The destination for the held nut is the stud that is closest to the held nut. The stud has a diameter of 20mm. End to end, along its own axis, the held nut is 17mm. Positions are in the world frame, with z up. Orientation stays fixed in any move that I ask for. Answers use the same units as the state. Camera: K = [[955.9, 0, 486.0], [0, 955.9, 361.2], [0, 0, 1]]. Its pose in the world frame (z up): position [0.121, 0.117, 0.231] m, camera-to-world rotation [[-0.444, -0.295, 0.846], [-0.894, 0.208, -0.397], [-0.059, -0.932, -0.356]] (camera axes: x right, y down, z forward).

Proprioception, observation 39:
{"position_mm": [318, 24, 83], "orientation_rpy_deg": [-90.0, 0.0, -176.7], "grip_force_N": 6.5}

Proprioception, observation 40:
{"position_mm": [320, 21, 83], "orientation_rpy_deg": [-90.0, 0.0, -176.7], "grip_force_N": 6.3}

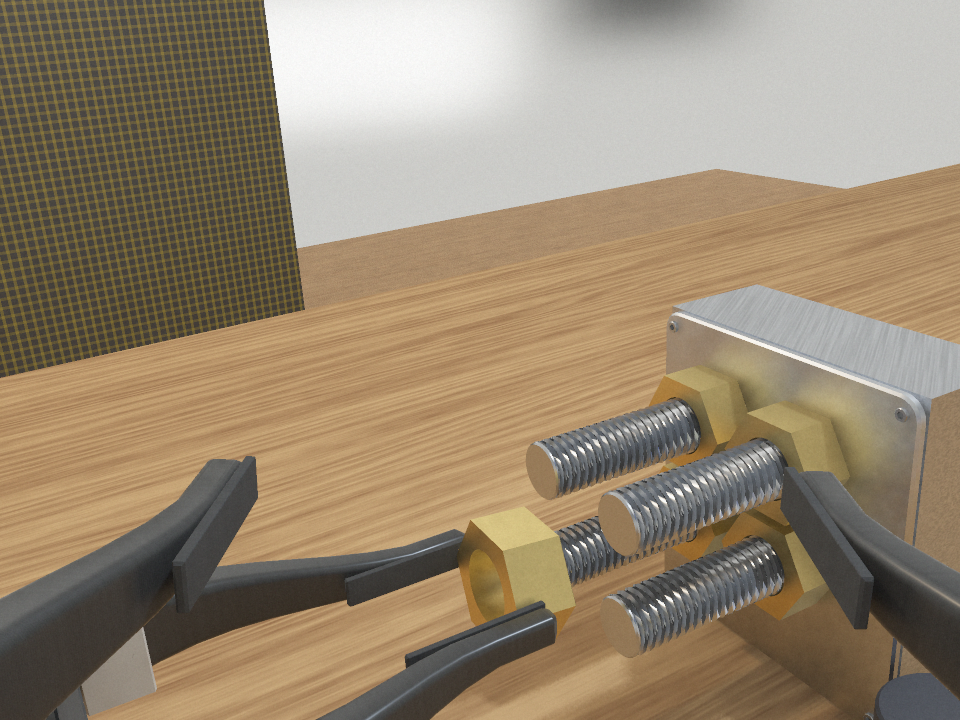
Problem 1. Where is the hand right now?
[320, 21, 83]
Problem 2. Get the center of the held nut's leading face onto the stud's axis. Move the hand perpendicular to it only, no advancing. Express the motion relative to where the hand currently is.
[0, 0, 6]
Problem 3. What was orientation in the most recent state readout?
[-90.0, 0.0, -176.7]
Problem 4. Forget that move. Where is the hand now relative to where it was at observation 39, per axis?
[2, -3, 0]
